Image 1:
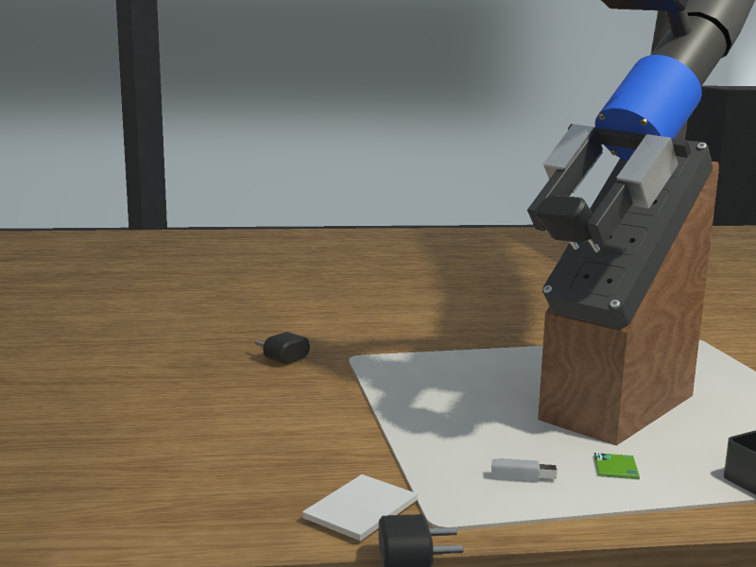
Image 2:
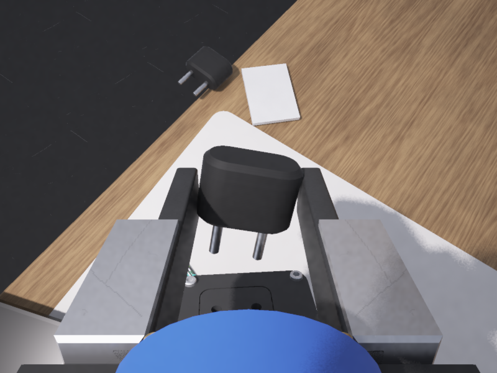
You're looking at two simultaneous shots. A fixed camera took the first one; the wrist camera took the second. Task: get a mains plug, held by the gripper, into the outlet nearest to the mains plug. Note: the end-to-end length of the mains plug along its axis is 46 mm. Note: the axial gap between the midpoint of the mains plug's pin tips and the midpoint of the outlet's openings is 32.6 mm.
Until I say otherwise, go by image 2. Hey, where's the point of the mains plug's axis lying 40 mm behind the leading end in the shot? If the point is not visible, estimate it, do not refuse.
(252,172)
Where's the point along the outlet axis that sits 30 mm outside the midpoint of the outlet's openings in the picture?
(235,258)
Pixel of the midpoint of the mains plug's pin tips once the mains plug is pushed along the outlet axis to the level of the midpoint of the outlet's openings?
(236,309)
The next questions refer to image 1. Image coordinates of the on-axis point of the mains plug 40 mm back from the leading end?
(562,211)
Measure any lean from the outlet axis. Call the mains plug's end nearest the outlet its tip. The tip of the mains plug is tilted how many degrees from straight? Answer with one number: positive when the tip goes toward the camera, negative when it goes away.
+6°
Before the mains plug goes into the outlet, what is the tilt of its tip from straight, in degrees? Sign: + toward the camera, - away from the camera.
+6°
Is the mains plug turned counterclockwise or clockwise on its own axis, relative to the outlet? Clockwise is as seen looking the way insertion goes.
clockwise
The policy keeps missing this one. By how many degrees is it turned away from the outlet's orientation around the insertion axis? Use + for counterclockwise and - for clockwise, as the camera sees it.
-4°
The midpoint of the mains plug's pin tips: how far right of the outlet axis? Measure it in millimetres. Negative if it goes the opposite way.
0.7
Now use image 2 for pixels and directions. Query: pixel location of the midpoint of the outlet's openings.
(236,308)
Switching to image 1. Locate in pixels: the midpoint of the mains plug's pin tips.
(586,249)
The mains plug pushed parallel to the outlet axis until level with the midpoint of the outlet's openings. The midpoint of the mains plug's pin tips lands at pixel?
(598,277)
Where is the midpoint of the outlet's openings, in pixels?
(597,278)
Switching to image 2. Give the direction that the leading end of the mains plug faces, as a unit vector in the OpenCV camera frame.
[-0.18, 0.88, 0.44]
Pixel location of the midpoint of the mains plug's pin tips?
(235,254)
